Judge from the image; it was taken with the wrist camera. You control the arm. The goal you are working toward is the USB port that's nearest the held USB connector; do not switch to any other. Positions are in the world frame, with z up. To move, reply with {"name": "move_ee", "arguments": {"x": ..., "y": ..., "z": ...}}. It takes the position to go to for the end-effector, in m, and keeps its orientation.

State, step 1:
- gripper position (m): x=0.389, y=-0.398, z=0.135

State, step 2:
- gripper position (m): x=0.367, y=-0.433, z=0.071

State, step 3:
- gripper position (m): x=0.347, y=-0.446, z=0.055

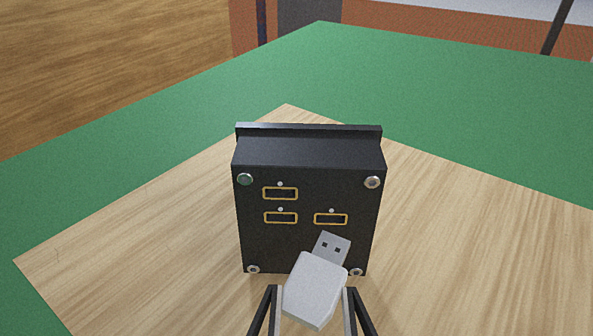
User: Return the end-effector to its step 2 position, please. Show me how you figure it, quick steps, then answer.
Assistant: Now at x=0.347, y=-0.446, z=0.055
Move by x=0.020, y=0.013, z=0.016
x: 0.347 + 0.020 = 0.367
y: -0.446 + 0.013 = -0.433
z: 0.055 + 0.016 = 0.071
Answer: {"name": "move_ee", "arguments": {"x": 0.367, "y": -0.433, "z": 0.071}}
